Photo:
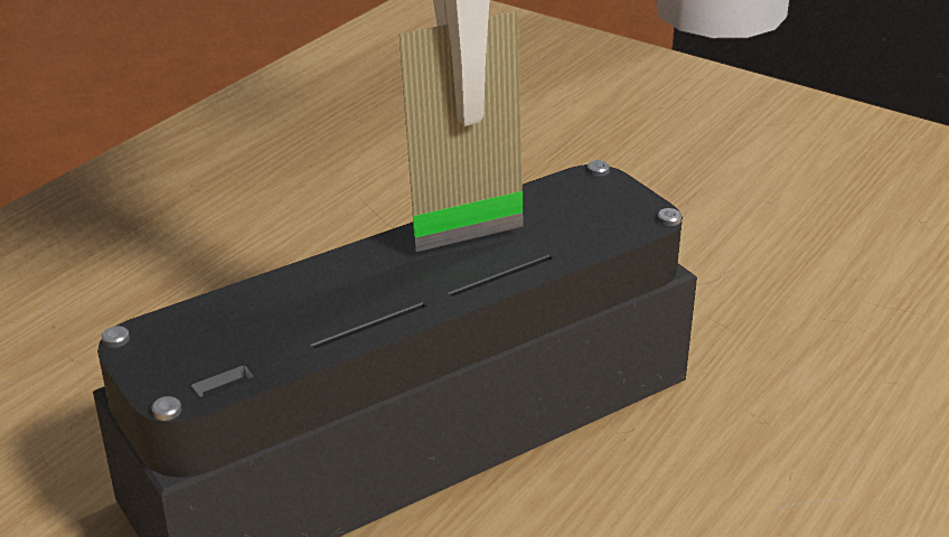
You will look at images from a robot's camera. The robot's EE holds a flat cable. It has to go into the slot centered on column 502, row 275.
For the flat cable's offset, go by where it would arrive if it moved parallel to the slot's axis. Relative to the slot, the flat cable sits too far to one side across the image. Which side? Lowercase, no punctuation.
left
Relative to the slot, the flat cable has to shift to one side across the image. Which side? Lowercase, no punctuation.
right
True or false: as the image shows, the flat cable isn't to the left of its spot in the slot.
False
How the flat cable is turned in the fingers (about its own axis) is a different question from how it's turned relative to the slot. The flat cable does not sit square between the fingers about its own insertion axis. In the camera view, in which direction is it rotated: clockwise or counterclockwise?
Clockwise
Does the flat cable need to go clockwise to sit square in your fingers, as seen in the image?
No
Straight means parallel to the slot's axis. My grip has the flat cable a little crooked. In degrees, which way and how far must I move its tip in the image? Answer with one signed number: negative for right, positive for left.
2.1°
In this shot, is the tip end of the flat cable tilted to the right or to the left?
It's tilted to the right.
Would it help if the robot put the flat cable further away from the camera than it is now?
No
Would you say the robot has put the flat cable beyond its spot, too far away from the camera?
Yes
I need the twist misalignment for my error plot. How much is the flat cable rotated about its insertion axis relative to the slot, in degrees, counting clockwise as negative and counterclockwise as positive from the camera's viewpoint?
-12.0°
